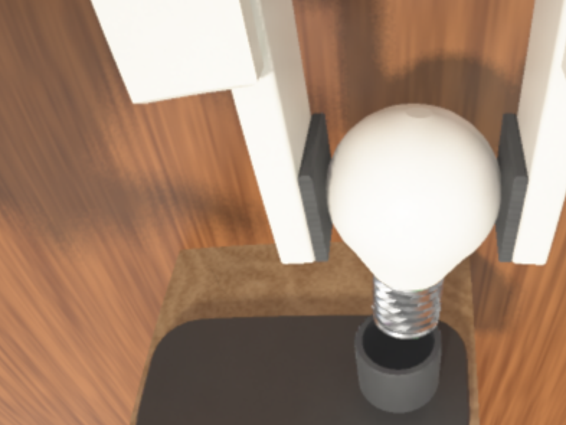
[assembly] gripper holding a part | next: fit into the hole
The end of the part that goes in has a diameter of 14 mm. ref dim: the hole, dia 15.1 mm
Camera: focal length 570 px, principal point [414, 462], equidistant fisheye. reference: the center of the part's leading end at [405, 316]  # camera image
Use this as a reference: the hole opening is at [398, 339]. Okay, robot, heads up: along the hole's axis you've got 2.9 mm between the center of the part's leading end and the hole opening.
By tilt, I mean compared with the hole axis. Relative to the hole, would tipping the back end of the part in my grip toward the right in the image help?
No
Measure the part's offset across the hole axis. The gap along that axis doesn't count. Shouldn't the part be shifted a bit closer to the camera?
Yes
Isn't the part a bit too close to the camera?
No
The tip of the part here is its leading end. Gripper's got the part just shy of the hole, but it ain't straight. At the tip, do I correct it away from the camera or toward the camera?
Away
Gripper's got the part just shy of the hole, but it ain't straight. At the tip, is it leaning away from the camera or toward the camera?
Toward
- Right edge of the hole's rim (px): [434, 339]
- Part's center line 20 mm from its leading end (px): [410, 240]
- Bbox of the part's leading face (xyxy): [373, 294, 438, 339]
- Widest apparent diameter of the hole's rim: 73 px
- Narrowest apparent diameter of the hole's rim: 58 px
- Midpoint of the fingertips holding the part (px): [413, 225]
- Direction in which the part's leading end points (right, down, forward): [-0.05, 0.49, 0.87]
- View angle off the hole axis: 36°
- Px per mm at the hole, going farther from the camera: 3.9
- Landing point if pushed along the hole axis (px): [405, 324]
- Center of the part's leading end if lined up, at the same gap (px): [398, 331]
